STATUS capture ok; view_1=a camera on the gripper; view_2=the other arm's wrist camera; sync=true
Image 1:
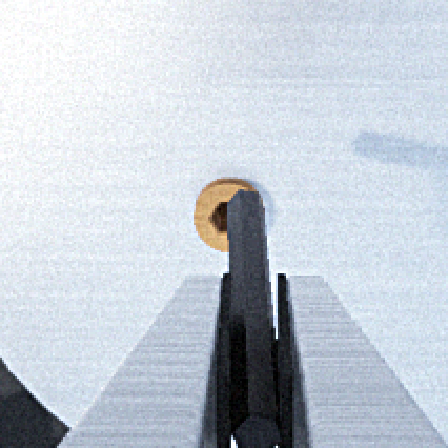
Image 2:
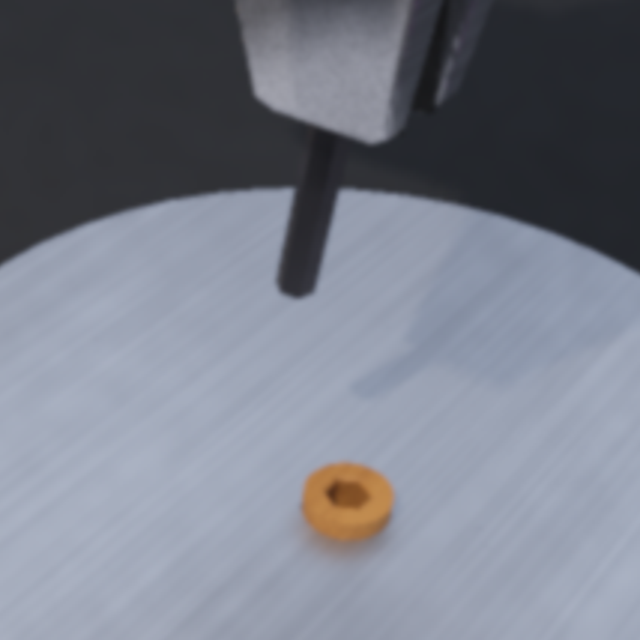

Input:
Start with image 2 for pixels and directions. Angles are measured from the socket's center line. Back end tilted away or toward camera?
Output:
toward
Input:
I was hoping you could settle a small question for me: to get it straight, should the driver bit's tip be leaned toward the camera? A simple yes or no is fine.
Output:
Yes
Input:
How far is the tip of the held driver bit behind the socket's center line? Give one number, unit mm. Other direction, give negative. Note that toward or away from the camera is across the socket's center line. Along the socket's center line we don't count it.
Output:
8.1
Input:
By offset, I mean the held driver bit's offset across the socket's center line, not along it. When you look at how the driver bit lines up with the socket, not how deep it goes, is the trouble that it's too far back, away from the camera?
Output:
Yes
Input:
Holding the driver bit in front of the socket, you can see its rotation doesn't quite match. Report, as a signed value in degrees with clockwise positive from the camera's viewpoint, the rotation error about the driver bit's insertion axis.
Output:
+12 degrees
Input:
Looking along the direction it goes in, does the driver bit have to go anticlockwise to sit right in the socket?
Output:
Yes
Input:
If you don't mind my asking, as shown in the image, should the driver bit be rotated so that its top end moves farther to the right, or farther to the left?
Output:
Its top end should move 7° farther to the left.
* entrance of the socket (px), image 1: (228, 218)
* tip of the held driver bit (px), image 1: (245, 204)
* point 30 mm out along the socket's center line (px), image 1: (221, 331)
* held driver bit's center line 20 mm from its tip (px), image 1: (251, 309)
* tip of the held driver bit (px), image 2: (294, 288)
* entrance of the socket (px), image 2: (348, 492)
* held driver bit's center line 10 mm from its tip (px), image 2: (312, 208)
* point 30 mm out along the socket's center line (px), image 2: (379, 269)
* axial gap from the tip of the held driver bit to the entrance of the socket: 21.6 mm
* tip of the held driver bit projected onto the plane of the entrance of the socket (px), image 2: (282, 440)
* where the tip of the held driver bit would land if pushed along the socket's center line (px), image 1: (247, 144)
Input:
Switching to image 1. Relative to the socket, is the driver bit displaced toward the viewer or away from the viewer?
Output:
Toward the viewer
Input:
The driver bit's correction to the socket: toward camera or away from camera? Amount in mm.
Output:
Away from camera, 11.6 mm.
